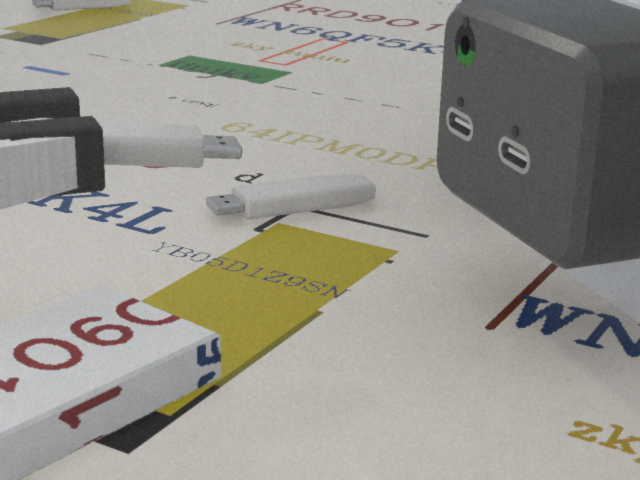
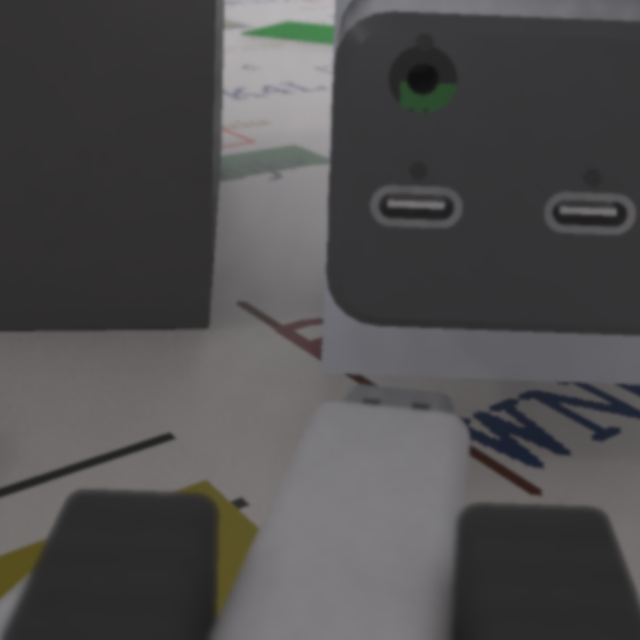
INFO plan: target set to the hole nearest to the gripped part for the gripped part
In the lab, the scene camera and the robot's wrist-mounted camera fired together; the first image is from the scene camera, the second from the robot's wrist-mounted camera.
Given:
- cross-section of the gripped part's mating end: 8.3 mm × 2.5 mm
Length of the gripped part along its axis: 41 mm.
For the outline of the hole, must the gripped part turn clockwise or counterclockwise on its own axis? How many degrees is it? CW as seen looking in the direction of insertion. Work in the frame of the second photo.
0°
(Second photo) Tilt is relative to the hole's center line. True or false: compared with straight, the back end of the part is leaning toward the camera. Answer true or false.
true
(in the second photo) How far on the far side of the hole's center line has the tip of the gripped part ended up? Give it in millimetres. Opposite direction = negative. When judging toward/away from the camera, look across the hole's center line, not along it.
1.2
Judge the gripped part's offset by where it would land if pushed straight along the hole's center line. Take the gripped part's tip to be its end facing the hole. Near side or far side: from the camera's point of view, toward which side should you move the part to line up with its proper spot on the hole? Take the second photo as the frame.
Near side
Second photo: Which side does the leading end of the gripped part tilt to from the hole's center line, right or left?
right
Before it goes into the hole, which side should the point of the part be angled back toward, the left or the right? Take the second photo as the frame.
It should be angled back toward the left.
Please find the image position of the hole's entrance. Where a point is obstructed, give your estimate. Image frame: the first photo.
[459, 123]
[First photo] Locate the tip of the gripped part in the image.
[238, 147]
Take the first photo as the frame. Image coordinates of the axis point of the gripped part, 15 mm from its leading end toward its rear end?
[155, 144]
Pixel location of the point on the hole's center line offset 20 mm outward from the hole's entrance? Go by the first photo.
[363, 132]
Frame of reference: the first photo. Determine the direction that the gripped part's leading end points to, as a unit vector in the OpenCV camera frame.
[0.97, 0.02, 0.26]
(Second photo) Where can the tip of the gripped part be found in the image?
[400, 403]
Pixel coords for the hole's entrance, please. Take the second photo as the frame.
[416, 206]
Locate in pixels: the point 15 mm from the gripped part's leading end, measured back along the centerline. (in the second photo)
[374, 498]
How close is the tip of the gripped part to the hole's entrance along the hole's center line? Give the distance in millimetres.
43.3 mm
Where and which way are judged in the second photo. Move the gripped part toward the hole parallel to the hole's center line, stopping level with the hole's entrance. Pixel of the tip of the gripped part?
[387, 219]
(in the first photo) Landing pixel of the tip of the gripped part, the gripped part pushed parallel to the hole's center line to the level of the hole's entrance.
[451, 127]
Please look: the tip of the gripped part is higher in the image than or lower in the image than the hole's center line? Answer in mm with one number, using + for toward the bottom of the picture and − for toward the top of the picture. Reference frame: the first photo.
0.6
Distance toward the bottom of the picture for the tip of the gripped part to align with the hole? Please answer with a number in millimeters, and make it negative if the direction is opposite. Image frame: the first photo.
-0.6
